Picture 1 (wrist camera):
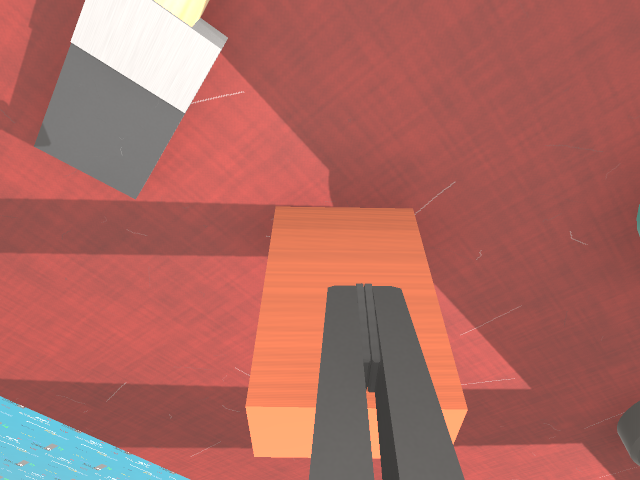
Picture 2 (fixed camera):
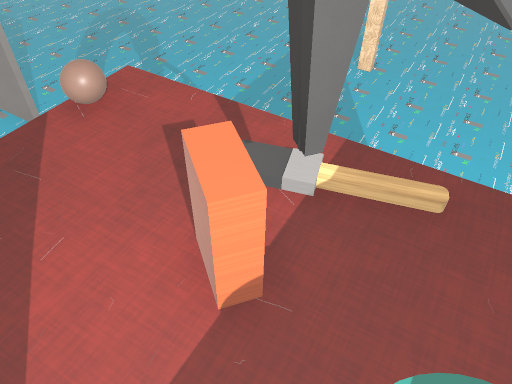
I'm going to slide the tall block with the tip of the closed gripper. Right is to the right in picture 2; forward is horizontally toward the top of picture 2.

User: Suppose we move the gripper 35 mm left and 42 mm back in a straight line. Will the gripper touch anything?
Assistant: Yes
